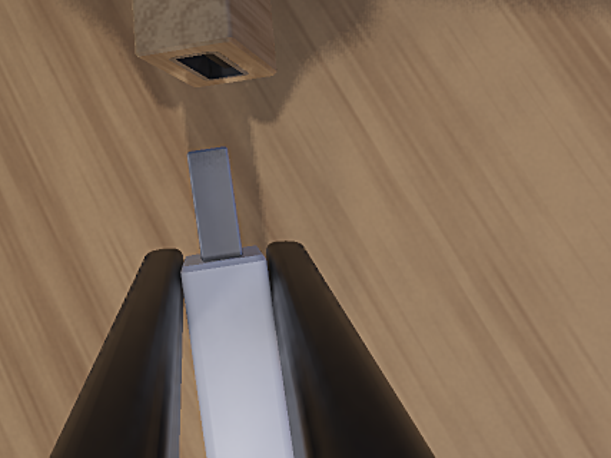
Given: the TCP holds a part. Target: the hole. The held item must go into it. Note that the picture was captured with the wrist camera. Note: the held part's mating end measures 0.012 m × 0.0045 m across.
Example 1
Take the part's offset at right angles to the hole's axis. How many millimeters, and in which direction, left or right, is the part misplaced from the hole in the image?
1.2 mm, left
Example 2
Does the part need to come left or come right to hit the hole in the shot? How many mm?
Right, 1.2 mm
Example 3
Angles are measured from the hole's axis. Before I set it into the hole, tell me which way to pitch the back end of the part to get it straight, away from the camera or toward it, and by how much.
Toward the camera by 7°
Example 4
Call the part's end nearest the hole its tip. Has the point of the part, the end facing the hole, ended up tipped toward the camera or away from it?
Toward the camera
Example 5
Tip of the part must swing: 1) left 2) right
2
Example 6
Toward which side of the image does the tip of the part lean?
Left
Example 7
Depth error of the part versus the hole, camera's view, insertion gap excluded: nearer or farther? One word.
nearer
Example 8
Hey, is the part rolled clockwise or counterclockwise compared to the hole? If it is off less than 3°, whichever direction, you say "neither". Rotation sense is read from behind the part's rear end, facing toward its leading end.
clockwise
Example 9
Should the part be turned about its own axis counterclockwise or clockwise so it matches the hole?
counterclockwise
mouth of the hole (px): (210,66)
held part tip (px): (206,150)
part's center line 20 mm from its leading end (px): (232,325)
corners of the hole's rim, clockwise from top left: (174,58), (212,52), (243,74), (209,79)
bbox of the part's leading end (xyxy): [186, 145, 227, 155]
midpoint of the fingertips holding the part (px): (225,261)
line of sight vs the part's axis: 88°
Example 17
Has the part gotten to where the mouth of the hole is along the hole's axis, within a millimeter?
no
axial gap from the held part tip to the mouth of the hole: 11.5 mm
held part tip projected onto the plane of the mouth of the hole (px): (199,53)
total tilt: 8°
